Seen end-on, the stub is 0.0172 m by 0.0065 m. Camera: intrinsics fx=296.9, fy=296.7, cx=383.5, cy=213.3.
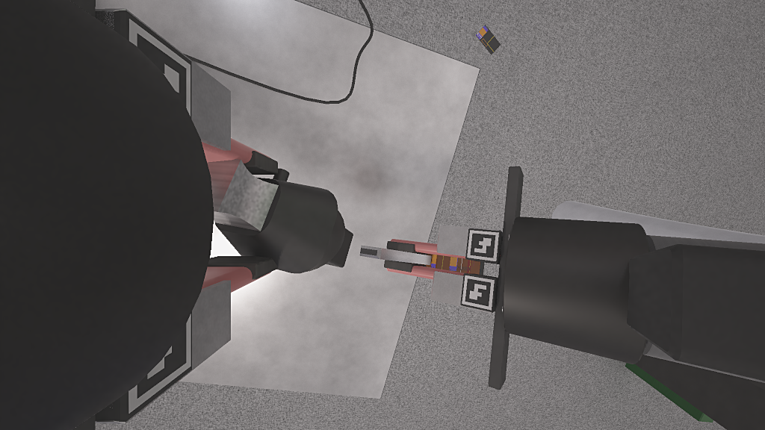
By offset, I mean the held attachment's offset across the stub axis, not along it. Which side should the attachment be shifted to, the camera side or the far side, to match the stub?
The far side, 1.7 mm.
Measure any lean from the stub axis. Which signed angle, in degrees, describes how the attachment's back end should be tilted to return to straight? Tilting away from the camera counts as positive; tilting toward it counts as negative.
+19°
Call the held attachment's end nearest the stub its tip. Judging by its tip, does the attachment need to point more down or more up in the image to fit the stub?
up
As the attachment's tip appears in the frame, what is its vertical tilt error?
Tip tilted down
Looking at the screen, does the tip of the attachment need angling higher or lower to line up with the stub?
Higher
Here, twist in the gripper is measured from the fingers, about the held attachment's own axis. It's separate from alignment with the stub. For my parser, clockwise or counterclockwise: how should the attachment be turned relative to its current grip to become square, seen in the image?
counterclockwise
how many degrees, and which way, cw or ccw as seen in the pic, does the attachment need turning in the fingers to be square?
7° ccw
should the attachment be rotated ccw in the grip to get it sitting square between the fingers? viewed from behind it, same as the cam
yes
